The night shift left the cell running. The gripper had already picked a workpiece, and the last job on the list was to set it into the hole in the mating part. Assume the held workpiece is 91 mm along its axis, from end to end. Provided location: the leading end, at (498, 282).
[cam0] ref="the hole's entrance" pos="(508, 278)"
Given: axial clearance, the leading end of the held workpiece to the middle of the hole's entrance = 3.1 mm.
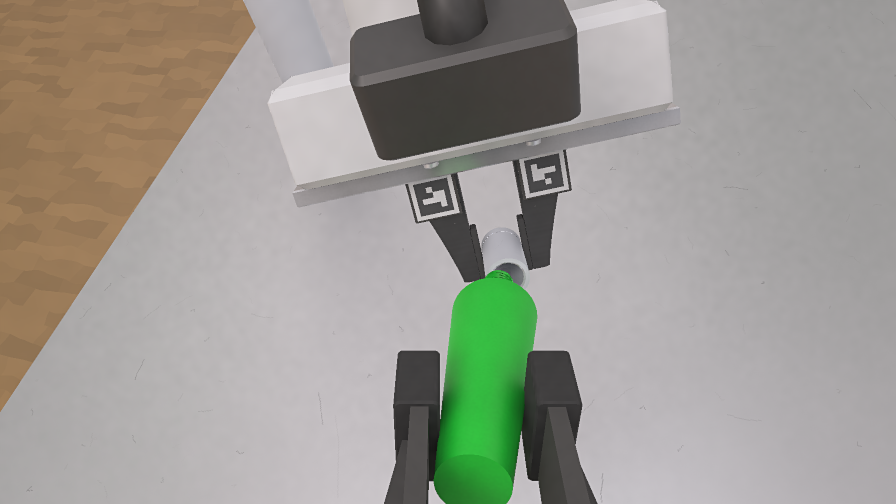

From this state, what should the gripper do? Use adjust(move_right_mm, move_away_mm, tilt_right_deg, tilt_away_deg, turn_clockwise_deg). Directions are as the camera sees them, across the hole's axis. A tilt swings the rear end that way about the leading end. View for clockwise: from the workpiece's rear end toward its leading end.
adjust(3.4, 0.8, 8, 2, 0)
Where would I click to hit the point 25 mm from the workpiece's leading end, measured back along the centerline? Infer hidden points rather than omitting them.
(493, 320)
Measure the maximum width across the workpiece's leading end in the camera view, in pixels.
28
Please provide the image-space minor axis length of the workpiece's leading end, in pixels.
25
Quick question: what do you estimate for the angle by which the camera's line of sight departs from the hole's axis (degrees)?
28
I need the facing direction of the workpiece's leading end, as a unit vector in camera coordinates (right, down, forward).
[0.13, -0.41, 0.90]
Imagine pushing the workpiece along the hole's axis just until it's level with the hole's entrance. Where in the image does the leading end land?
(497, 278)
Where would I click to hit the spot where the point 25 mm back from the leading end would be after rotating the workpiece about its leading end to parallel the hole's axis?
(505, 320)
